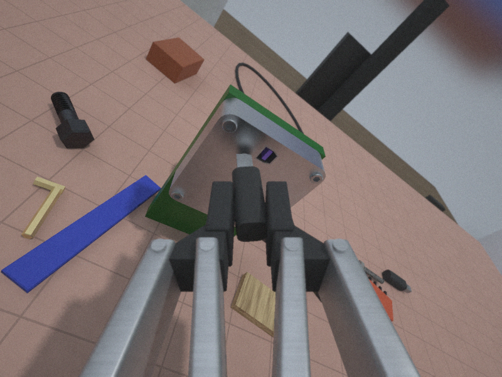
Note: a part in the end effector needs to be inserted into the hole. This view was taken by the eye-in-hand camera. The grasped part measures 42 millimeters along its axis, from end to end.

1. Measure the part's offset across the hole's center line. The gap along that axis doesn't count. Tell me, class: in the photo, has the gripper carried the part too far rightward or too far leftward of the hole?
It has carried it too far leftward.
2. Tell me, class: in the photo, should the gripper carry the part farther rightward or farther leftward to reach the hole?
It should carry it farther rightward.
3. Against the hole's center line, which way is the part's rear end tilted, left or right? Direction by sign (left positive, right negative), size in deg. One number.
-6
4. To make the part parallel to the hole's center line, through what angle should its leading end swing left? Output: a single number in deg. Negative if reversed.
-6
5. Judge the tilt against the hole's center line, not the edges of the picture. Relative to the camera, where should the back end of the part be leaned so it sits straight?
Toward the camera
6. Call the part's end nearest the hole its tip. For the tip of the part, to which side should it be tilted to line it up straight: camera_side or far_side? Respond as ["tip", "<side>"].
["tip", "far_side"]
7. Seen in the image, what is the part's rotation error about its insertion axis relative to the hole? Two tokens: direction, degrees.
anticlockwise 35
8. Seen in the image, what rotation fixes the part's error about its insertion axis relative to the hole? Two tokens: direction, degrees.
clockwise 35
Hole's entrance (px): [267, 156]
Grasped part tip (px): [244, 159]
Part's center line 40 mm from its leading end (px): [251, 227]
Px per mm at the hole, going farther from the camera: 1.6
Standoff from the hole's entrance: 4 mm
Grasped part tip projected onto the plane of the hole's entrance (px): [244, 155]
